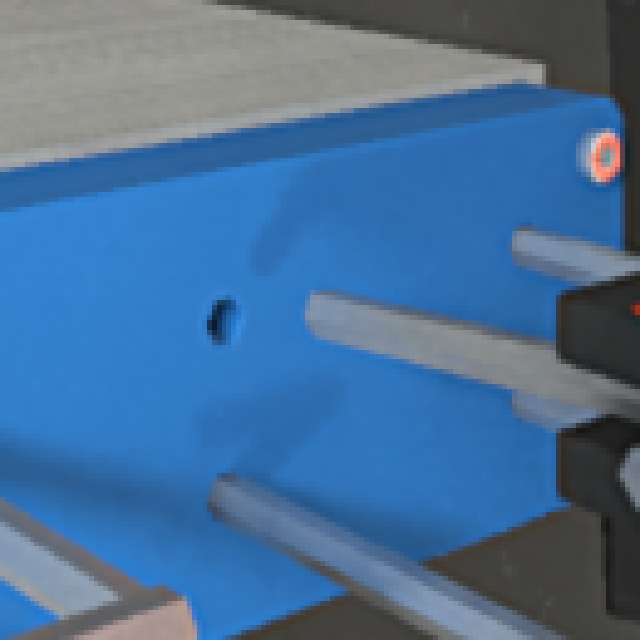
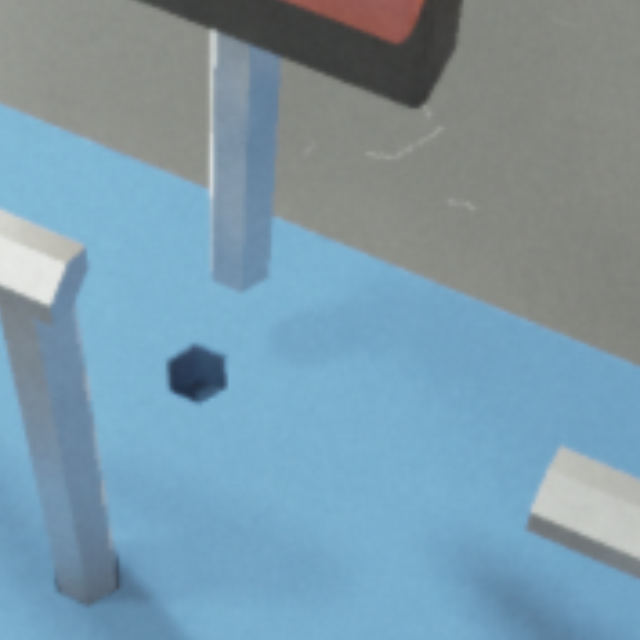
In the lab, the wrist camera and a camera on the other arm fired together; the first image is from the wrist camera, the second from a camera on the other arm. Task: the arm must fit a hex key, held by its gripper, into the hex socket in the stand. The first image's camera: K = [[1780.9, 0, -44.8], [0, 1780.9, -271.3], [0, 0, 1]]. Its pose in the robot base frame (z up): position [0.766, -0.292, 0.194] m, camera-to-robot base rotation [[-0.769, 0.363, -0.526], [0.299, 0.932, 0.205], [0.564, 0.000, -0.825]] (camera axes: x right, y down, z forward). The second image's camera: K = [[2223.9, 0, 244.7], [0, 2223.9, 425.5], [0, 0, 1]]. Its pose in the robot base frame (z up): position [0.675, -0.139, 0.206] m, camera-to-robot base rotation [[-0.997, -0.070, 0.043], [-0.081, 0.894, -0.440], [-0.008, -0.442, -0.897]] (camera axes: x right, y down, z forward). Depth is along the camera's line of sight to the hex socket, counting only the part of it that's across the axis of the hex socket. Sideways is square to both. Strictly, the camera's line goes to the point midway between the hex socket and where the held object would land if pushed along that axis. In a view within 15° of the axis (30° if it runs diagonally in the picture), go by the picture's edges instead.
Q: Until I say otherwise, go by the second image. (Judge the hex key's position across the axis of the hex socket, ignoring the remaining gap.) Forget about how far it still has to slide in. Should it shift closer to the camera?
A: Yes
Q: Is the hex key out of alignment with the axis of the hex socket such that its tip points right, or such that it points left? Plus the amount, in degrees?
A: left, 2°
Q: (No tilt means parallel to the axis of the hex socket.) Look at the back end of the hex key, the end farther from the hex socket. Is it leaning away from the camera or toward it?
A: Away
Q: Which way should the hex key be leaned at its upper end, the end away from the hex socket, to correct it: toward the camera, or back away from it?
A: Toward the camera
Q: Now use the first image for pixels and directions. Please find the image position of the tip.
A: (319, 312)
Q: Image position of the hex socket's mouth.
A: (225, 321)
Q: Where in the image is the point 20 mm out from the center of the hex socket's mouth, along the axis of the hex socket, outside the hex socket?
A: (402, 391)
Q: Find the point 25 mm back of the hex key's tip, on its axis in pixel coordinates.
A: (570, 374)
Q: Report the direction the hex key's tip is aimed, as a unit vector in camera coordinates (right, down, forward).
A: [-0.55, 0.09, 0.83]
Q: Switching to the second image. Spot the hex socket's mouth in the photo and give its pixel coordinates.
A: (197, 373)
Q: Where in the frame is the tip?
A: (239, 267)
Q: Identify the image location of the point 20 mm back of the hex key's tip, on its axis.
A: (246, 49)
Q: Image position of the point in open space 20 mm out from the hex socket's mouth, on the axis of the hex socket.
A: (188, 209)
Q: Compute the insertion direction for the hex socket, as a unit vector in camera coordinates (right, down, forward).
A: [0.01, 0.44, 0.90]
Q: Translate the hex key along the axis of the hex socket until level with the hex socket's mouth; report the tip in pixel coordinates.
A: (240, 343)
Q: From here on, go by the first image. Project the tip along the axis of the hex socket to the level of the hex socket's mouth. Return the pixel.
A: (238, 282)
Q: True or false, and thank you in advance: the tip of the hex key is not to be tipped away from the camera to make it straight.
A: True
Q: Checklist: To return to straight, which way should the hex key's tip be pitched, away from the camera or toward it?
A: The tip should be pitched 3° toward the camera.
